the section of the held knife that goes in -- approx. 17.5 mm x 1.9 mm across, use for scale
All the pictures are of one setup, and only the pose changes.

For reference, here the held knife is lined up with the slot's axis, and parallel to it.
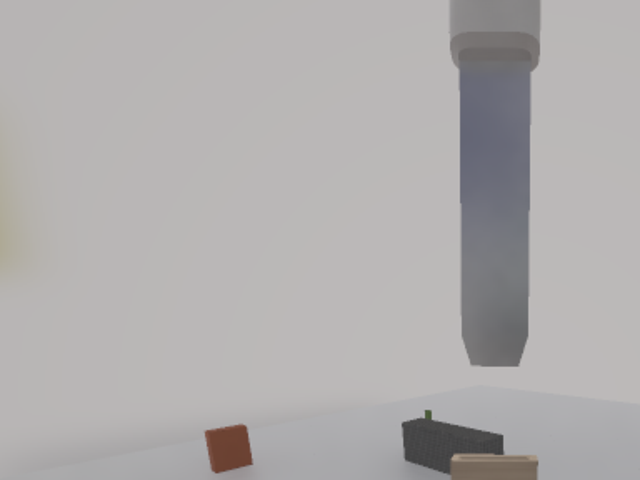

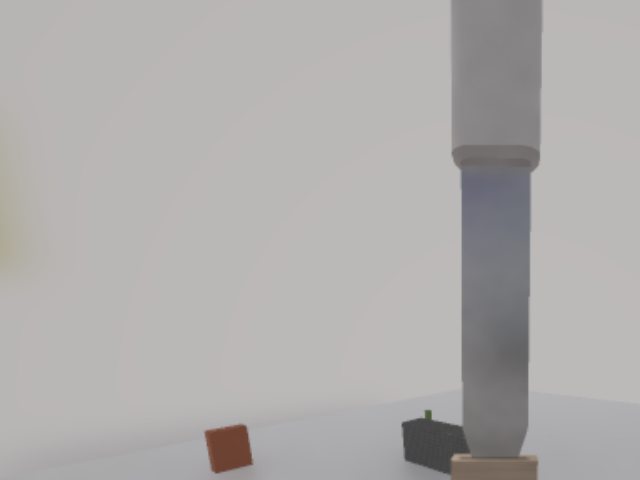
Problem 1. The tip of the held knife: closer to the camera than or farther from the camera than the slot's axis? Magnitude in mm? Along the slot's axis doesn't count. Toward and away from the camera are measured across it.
Closer, 0.4 mm

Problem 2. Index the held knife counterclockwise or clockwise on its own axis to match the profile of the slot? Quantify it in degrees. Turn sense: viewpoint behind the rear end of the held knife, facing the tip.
0 degrees

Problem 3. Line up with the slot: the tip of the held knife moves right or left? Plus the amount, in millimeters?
Left, 0.1 mm

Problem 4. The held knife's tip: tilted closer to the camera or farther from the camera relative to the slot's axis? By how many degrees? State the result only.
0 degrees
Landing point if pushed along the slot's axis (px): [495, 457]

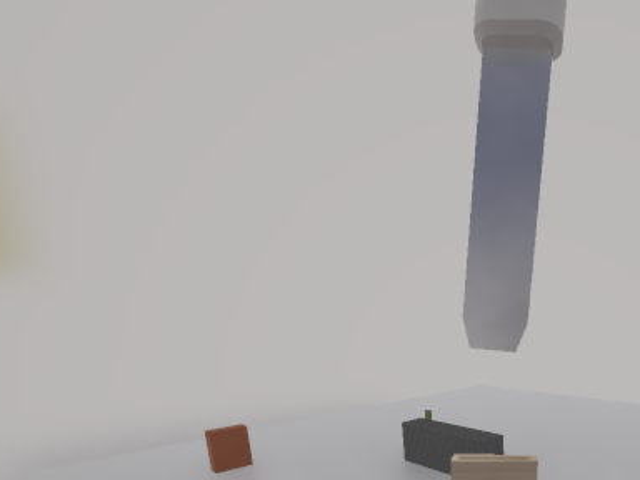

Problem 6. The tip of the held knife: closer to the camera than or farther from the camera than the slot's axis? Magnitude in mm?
Farther, 2.3 mm

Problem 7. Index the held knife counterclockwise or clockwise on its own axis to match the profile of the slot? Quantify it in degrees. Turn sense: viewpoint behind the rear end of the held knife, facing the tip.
Counterclockwise, 7 degrees

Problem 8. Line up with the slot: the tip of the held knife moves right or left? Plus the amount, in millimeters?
Right, 0.6 mm

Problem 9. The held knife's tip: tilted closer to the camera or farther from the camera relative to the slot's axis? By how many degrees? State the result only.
Farther, 1 degree
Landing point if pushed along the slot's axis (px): [492, 455]

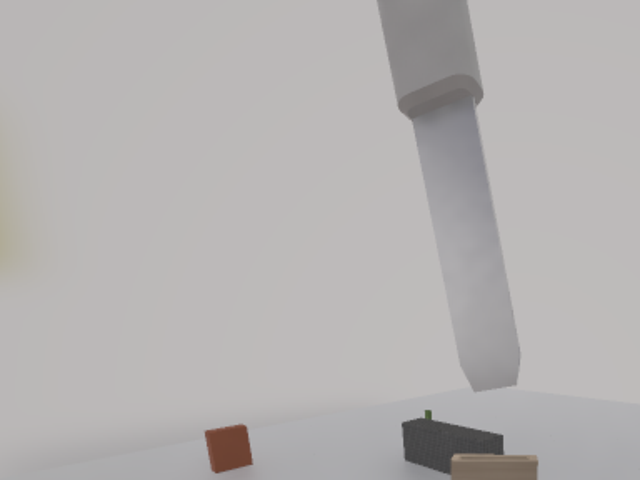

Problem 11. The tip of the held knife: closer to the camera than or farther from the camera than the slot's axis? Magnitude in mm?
Farther, 5.2 mm

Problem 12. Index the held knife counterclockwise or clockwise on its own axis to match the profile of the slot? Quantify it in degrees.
Counterclockwise, 17 degrees

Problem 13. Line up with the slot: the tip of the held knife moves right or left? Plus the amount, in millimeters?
Left, 0.2 mm

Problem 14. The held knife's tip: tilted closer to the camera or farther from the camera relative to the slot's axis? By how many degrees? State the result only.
Closer, 1 degree
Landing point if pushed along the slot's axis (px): [495, 453]

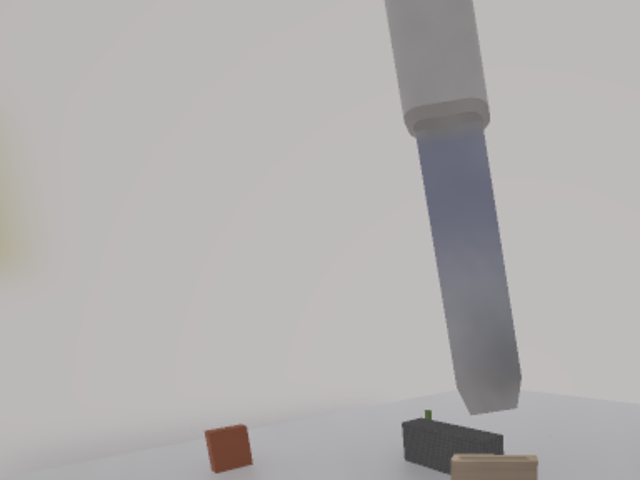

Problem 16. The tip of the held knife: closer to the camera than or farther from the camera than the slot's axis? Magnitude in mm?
Closer, 0.1 mm

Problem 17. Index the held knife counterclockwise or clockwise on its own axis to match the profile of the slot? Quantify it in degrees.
0 degrees

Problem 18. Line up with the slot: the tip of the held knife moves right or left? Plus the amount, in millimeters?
Right, 0.2 mm

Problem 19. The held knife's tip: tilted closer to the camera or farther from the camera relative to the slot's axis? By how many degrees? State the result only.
Closer, 3 degrees
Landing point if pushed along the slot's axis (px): [494, 457]

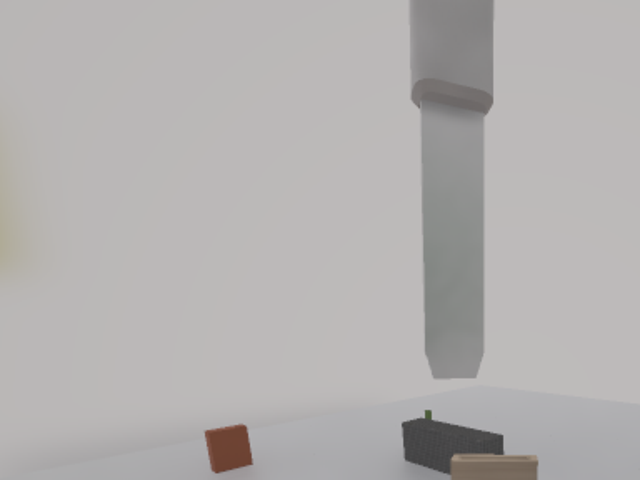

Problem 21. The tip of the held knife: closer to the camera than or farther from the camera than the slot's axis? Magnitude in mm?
Farther, 13.1 mm

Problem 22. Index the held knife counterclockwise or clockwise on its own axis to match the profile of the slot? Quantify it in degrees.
Clockwise, 22 degrees

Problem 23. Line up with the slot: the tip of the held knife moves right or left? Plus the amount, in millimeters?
Right, 11.1 mm

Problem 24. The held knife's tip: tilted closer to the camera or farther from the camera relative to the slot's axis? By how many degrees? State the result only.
0 degrees
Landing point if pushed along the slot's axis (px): [455, 448]

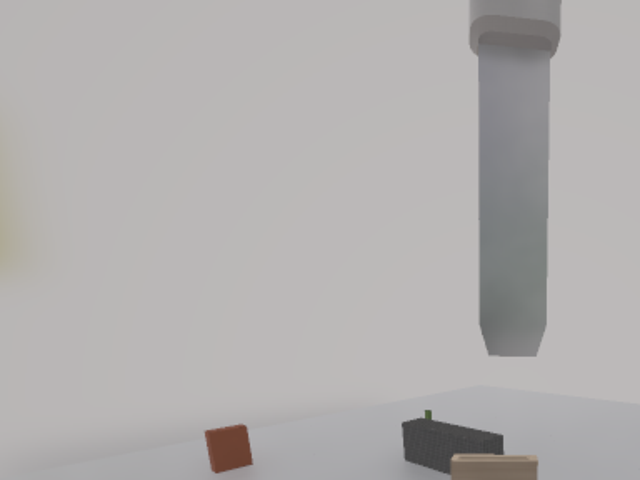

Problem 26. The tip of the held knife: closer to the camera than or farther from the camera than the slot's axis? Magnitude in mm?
Closer, 0.7 mm

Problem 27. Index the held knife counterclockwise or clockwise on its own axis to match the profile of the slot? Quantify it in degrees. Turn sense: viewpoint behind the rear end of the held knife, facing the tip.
Clockwise, 8 degrees

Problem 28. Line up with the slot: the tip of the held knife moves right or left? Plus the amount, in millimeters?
Left, 4.6 mm

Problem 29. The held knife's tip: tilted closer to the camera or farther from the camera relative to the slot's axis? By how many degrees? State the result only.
0 degrees
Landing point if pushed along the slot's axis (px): [512, 458]

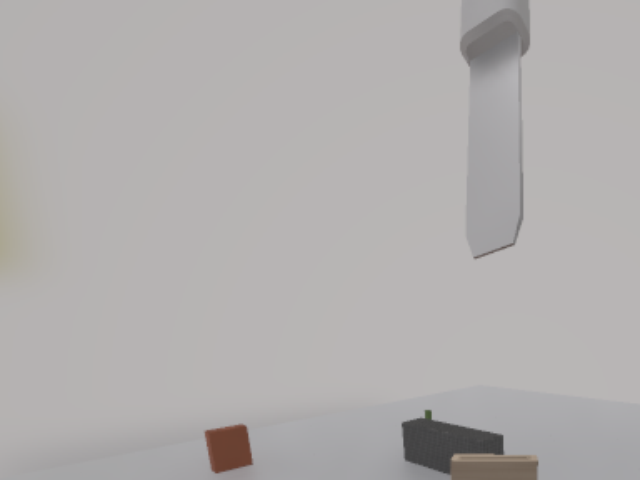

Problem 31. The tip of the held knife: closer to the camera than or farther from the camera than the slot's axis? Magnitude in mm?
Farther, 4.8 mm

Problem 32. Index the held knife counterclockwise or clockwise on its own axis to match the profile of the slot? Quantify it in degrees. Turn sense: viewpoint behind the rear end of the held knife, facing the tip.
Counterclockwise, 29 degrees

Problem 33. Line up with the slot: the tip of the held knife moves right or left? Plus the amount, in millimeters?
Right, 0.4 mm

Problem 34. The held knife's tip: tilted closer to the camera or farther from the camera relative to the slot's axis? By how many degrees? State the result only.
Closer, 22 degrees
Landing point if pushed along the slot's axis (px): [493, 453]
